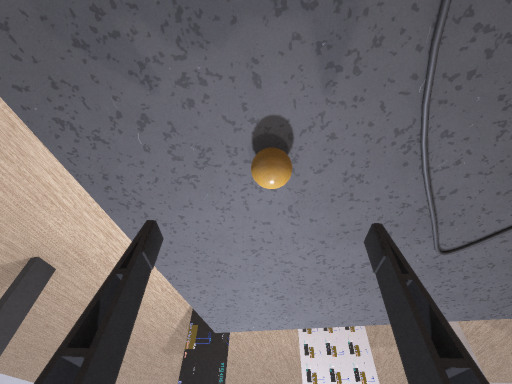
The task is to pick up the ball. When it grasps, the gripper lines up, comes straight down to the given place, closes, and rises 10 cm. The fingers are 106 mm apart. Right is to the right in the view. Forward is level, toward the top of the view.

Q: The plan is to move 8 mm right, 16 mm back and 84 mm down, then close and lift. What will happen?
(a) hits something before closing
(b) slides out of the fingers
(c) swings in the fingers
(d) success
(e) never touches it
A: d

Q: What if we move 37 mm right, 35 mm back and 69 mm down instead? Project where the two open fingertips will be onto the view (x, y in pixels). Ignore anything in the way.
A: (242, 189) and (377, 191)

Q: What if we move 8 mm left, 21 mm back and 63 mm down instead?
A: (181, 179) and (323, 181)

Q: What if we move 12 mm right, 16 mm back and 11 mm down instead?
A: (192, 231) and (374, 234)

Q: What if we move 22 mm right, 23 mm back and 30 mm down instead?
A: (215, 216) and (379, 218)
